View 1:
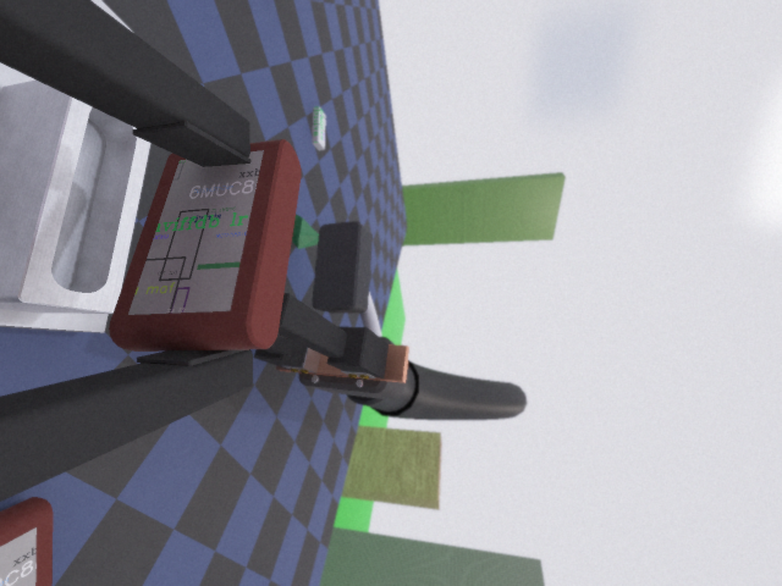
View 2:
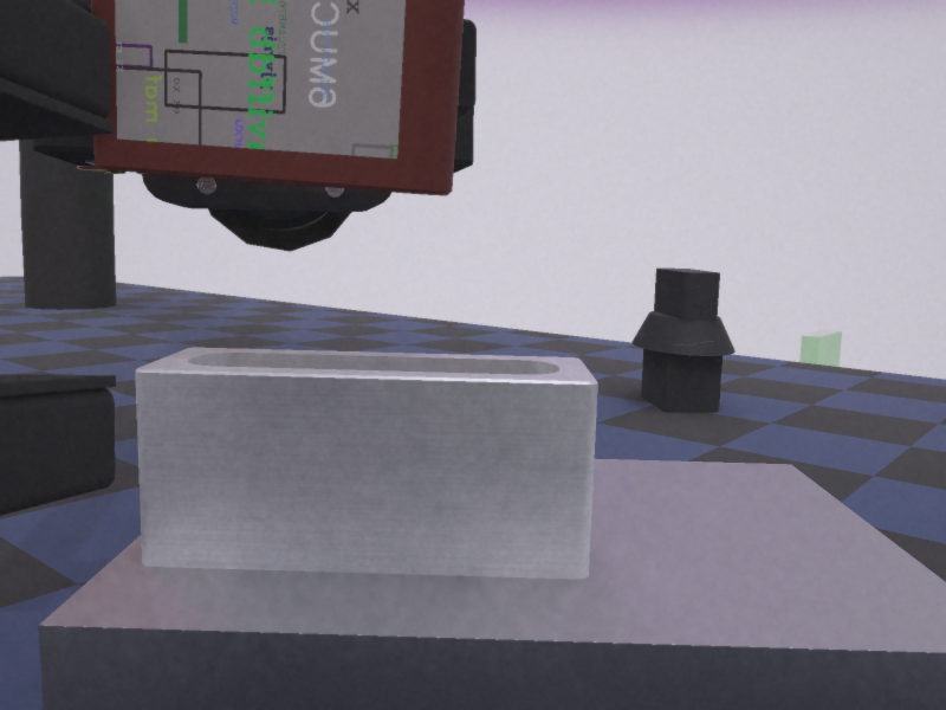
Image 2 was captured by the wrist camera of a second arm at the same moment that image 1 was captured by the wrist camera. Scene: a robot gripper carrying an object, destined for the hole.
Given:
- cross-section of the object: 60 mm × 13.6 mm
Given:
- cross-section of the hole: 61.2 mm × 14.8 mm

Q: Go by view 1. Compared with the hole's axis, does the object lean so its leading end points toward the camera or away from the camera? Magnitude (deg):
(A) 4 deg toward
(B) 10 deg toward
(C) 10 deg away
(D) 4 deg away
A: A
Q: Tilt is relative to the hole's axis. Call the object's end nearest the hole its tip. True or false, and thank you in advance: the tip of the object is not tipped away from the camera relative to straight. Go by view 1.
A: True
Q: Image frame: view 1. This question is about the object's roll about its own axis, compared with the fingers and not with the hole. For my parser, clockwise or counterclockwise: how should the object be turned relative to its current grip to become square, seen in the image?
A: counterclockwise
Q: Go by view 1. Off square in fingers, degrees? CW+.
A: +23°
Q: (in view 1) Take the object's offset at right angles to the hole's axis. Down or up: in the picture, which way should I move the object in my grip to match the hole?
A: up
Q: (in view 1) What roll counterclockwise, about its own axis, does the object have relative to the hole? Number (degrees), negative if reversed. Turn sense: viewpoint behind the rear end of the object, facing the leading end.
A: -10
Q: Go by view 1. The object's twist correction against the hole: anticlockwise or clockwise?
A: The twist correction is anticlockwise.
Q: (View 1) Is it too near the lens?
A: Yes
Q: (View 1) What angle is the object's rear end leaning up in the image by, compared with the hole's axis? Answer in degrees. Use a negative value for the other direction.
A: 1
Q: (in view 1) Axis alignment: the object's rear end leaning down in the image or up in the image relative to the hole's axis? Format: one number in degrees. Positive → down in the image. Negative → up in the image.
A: -1
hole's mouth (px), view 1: (99, 197)
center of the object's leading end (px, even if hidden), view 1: (160, 244)
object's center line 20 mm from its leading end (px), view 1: (225, 239)
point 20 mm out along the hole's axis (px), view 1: (150, 192)
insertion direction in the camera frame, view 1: [-0.98, 0.01, 0.21]
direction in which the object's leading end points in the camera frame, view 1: [-0.99, 0.04, 0.15]
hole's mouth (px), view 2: (375, 362)
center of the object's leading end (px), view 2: (271, 182)
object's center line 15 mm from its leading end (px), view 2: (273, 86)
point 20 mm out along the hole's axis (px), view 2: (376, 241)
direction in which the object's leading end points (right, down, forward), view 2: [-0.07, 0.98, 0.21]
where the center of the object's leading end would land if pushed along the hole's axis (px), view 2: (273, 358)
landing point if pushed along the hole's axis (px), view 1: (80, 248)
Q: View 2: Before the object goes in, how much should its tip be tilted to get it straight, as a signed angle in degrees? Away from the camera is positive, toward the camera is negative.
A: -4°
